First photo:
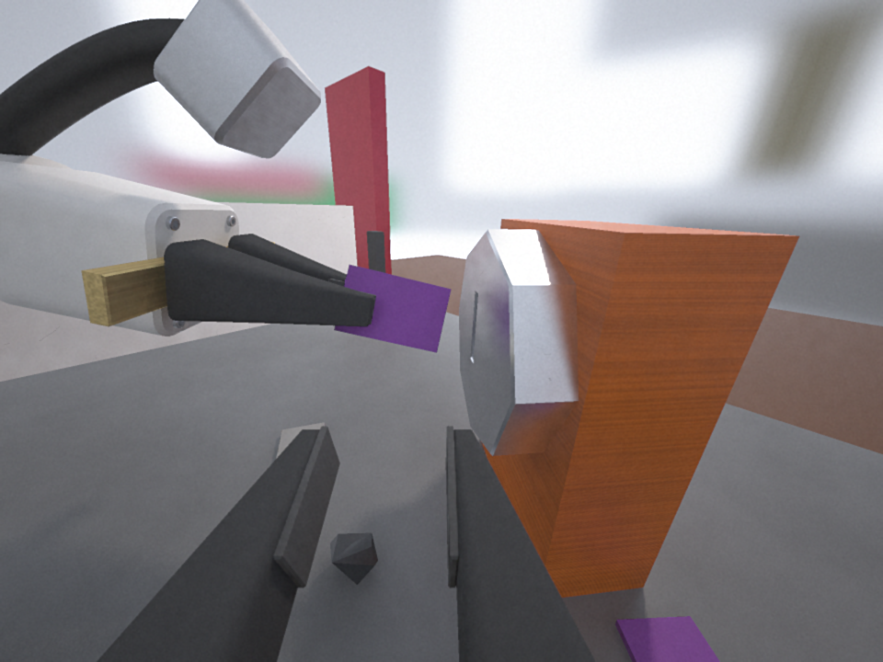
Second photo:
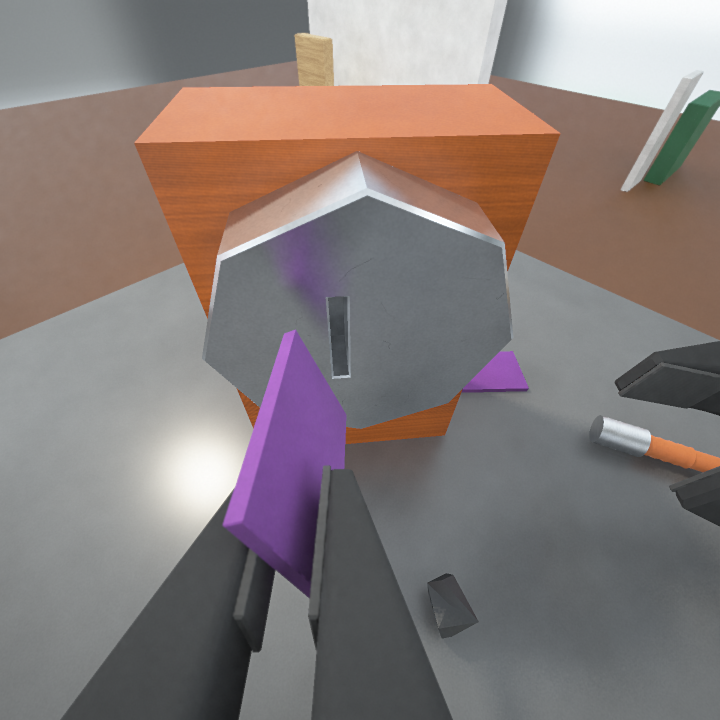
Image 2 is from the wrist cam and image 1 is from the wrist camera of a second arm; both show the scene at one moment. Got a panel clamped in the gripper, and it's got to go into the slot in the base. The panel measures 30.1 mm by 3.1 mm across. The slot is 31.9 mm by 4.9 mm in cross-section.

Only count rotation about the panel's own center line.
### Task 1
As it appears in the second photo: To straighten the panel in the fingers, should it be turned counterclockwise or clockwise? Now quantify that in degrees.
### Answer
22 degrees clockwise
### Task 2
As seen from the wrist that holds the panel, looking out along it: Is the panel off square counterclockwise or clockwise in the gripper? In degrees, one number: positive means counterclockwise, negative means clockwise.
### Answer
22
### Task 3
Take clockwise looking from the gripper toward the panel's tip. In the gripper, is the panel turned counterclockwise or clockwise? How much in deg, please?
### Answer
22 degrees counterclockwise
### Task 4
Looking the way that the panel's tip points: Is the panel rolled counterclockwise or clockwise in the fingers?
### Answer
counterclockwise
